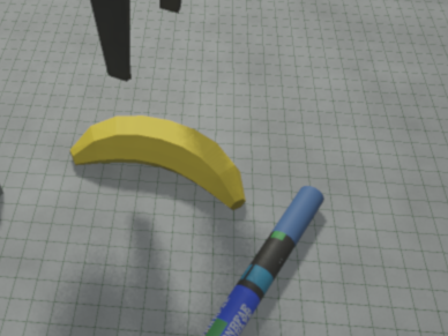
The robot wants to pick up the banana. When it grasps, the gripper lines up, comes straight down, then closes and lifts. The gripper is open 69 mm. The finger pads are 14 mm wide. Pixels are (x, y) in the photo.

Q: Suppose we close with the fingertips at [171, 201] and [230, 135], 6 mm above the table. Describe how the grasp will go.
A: It's held firmly, and lifts cleanly.
